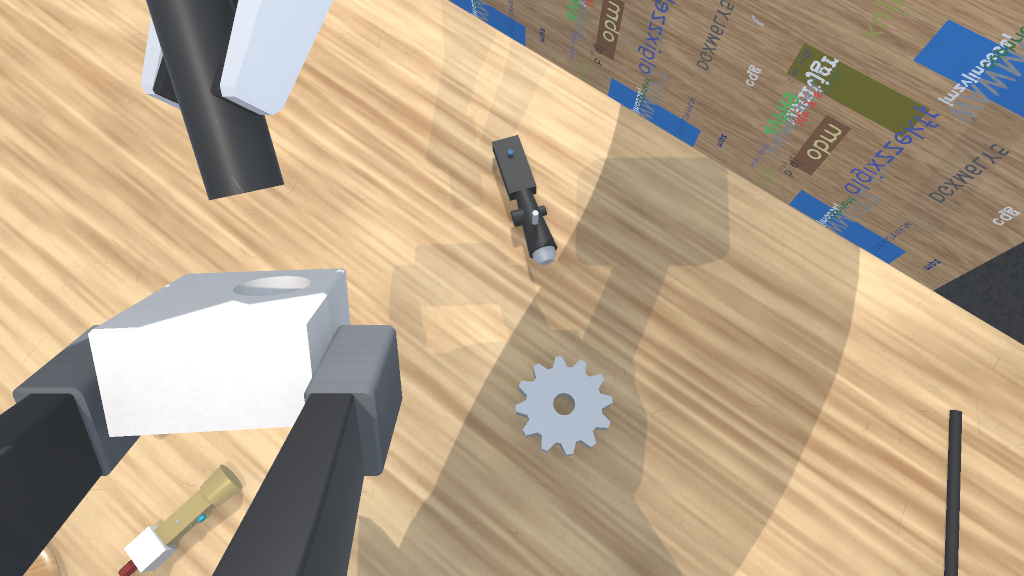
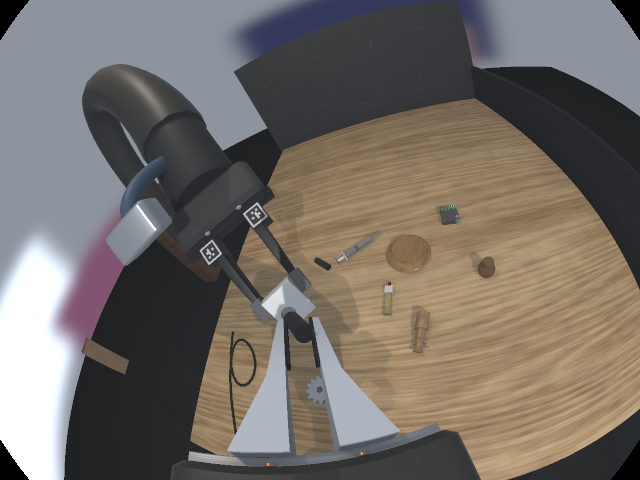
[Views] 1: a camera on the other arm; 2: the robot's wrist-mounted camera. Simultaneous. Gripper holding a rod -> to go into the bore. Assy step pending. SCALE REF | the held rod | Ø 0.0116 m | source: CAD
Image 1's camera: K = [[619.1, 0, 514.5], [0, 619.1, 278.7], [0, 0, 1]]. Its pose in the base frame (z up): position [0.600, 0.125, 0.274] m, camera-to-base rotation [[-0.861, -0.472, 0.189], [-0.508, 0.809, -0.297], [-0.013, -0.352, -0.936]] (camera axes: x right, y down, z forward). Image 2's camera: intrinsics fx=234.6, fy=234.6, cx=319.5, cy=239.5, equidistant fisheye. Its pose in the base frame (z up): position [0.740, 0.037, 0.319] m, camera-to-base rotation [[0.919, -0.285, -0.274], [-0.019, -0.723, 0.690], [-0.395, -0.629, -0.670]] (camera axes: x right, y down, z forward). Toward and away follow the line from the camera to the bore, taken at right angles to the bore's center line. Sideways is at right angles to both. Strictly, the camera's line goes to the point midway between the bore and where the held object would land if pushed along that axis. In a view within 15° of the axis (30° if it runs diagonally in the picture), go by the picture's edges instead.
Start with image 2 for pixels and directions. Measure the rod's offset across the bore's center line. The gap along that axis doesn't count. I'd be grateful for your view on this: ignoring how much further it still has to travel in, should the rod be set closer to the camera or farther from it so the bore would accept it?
farther
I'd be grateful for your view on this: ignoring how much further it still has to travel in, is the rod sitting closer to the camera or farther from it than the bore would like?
closer
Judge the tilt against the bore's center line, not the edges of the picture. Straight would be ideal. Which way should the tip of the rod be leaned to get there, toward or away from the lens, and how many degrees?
Toward the lens, 4°
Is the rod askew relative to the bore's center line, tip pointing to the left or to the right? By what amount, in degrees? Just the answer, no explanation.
Left, 10°
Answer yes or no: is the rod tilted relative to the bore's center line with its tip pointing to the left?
Yes
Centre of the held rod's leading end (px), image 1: (247,192)
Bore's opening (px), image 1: (272,285)
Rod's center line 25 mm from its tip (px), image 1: (198,30)
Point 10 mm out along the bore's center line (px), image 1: (265,226)
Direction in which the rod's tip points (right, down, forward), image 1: [0.20, 0.95, 0.22]
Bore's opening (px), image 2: (288,314)
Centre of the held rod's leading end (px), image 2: (291,319)
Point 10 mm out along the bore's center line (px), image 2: (289,318)
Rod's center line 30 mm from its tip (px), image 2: (302,331)
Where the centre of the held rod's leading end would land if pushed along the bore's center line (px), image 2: (290,312)
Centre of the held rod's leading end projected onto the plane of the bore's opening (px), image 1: (259,286)
